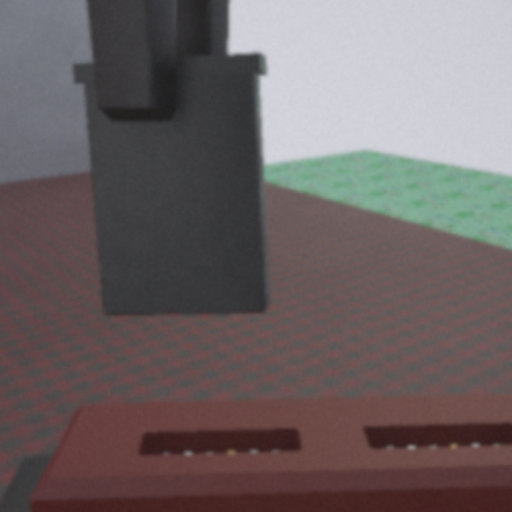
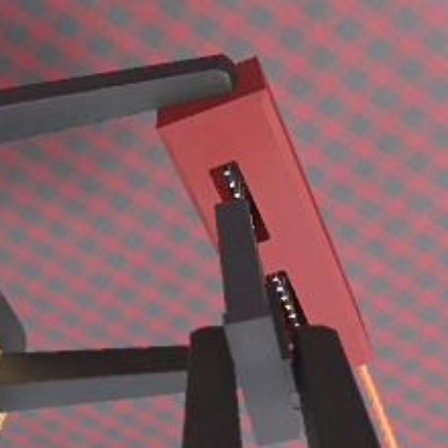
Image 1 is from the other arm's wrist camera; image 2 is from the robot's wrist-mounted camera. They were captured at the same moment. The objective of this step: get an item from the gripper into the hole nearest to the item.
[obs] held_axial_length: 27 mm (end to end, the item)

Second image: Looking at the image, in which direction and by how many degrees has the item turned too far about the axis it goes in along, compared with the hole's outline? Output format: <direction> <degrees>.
clockwise 9

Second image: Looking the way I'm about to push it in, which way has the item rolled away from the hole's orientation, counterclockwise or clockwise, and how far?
Clockwise, 9°.

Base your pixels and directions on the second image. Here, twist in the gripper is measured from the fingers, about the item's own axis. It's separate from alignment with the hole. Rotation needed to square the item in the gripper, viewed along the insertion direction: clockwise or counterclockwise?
Clockwise

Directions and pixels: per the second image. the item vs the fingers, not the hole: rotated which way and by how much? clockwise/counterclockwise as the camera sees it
counterclockwise, 13°

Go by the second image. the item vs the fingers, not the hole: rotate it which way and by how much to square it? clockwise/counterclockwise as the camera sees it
clockwise, 13°

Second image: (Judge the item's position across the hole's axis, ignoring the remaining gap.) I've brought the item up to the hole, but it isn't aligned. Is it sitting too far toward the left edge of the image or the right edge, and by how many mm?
The left edge, 0.7 mm

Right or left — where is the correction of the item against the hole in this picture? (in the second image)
Right

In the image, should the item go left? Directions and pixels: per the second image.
No

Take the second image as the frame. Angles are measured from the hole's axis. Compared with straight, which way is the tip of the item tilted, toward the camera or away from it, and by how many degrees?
Away from the camera, 3°

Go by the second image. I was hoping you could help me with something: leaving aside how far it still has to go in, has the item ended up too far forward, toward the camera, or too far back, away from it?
forward
